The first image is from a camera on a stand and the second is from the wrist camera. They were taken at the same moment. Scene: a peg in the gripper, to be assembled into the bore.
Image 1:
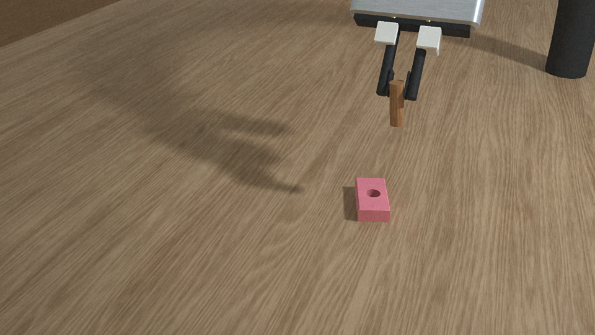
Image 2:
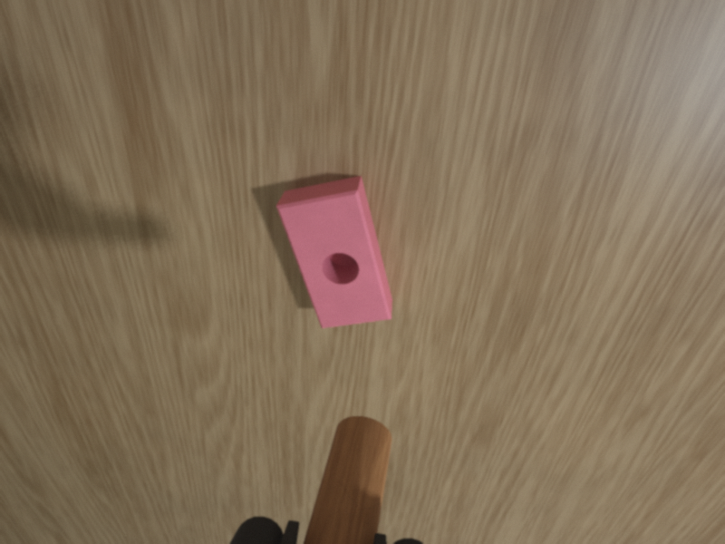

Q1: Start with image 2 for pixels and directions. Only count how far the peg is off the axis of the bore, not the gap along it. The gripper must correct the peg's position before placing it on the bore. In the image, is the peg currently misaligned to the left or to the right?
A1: To the right
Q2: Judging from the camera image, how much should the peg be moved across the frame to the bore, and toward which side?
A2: 16.0 mm toward the left
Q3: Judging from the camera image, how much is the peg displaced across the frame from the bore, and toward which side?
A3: 16.0 mm toward the right
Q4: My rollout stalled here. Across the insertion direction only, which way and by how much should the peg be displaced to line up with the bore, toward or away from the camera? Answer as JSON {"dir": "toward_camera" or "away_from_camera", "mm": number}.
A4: {"dir": "away_from_camera", "mm": 7.2}
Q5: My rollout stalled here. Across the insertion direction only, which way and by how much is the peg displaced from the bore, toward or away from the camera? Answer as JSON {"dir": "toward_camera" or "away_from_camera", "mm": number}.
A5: {"dir": "toward_camera", "mm": 7.2}
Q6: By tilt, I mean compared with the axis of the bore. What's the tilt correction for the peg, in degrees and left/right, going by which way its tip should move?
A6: 6° left
